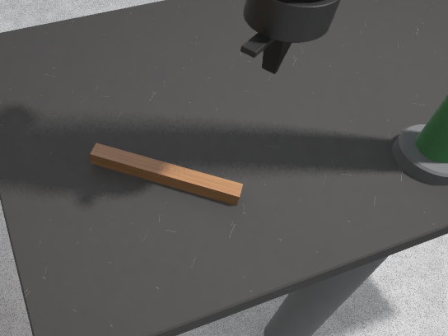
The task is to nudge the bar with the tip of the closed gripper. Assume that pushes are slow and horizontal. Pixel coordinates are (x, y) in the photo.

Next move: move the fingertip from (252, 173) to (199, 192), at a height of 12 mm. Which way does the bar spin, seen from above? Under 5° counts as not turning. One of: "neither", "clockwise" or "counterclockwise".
clockwise
